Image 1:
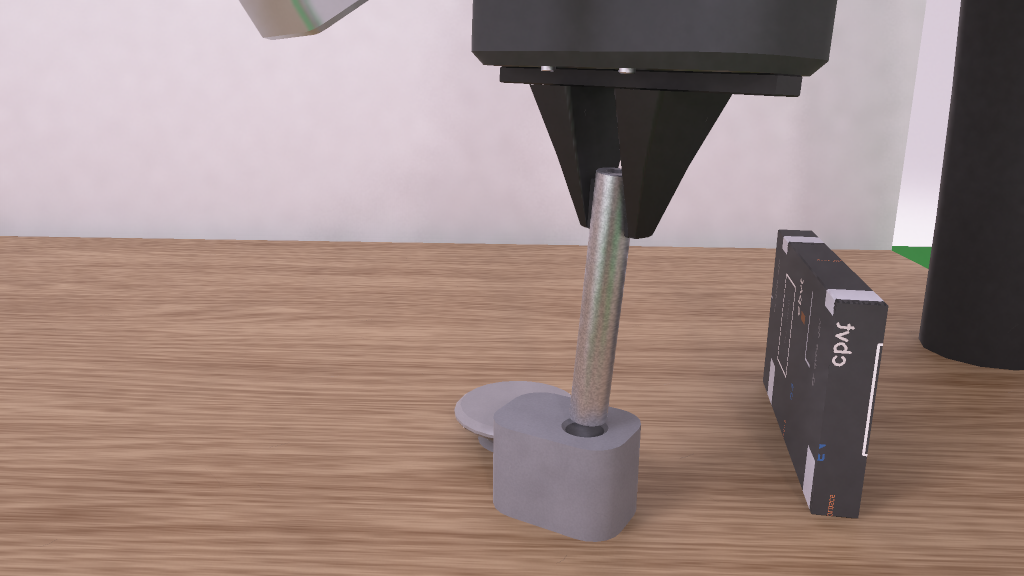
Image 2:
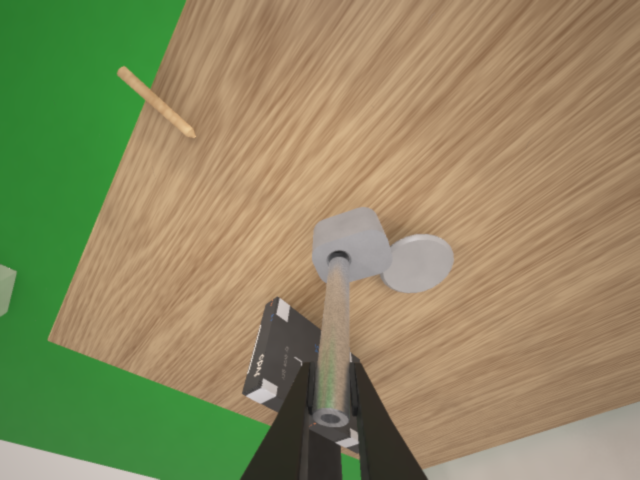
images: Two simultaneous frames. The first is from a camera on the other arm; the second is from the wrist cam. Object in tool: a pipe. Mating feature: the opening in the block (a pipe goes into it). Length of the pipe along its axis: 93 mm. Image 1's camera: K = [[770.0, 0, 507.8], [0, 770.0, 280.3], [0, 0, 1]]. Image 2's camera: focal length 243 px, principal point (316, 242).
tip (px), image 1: (587, 416)
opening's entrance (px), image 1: (584, 426)
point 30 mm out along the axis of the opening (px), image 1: (587, 351)
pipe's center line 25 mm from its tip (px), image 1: (595, 356)
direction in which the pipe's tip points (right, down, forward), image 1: [-0.07, 0.94, 0.33]
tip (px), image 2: (339, 265)
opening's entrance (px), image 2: (339, 260)
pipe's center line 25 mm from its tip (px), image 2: (337, 290)
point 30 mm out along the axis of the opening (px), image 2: (341, 290)
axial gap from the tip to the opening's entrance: 3.6 mm
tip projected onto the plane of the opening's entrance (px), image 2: (338, 262)
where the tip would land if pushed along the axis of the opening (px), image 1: (587, 425)
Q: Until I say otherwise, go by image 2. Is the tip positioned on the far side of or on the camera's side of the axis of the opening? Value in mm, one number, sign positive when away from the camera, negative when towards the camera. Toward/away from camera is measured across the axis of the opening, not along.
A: 1.5
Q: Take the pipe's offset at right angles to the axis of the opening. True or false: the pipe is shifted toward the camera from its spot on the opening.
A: False
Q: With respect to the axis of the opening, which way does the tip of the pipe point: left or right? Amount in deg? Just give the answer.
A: right, 5°
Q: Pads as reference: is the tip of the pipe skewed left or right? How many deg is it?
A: right, 4°
